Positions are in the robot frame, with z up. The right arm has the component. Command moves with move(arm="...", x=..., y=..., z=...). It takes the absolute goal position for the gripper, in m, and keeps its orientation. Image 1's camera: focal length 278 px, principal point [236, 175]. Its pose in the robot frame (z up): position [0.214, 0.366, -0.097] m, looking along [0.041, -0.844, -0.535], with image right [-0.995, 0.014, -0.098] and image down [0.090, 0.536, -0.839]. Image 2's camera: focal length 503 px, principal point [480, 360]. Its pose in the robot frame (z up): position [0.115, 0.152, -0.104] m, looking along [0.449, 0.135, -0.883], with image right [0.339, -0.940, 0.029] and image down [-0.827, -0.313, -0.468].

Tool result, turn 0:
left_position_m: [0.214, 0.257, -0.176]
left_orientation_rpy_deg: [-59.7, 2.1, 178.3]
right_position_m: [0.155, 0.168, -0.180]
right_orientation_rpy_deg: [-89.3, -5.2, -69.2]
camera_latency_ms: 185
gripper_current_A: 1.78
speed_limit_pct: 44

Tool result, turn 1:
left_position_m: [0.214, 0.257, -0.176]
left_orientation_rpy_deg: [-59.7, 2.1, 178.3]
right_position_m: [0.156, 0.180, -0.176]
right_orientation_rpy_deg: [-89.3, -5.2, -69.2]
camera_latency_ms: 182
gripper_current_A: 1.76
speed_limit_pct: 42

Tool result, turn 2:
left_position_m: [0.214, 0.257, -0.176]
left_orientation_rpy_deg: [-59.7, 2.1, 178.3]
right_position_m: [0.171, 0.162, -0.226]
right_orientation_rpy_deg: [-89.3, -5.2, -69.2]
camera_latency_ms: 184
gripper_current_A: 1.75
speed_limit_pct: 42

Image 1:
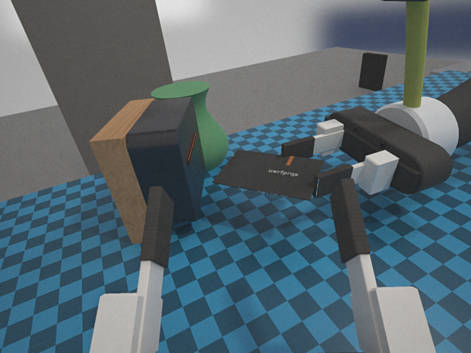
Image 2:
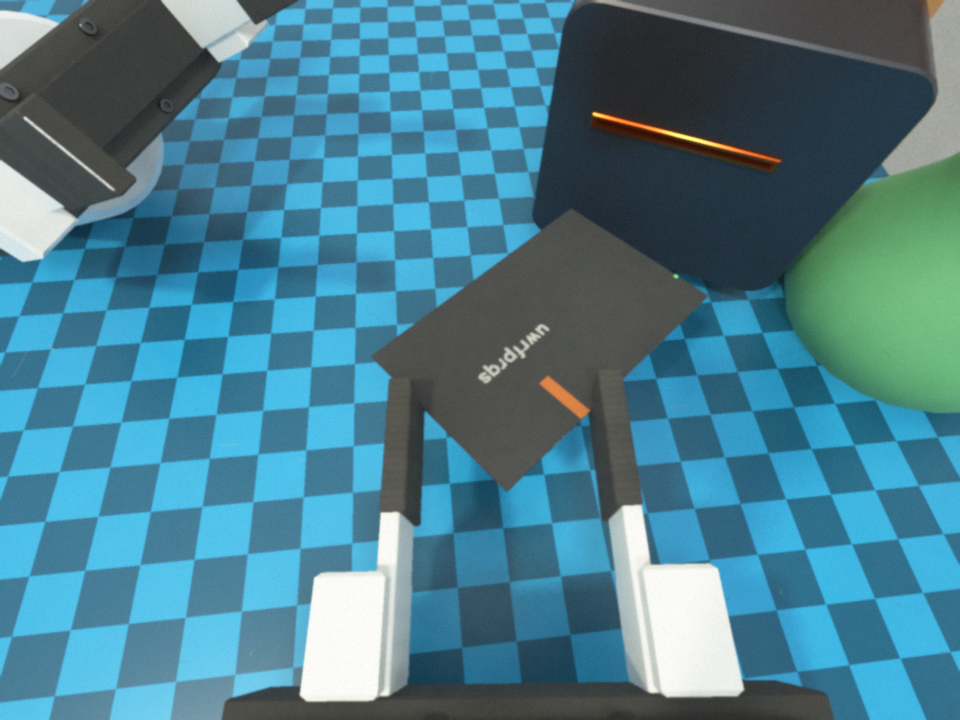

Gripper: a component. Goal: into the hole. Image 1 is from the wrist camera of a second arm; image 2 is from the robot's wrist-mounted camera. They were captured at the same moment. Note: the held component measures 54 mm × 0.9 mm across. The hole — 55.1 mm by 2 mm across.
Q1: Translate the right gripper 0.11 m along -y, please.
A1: move(arm="right", x=0.171, y=0.052, z=-0.226)
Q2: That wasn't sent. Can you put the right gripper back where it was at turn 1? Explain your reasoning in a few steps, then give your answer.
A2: Now at [0.171, 0.162, -0.226]
Move by [-0.015, 0.018, 0.050]
x: 0.171 - 0.015 = 0.156
y: 0.162 + 0.018 = 0.180
z: -0.226 + 0.050 = -0.176
So: move(arm="right", x=0.156, y=0.180, z=-0.176)
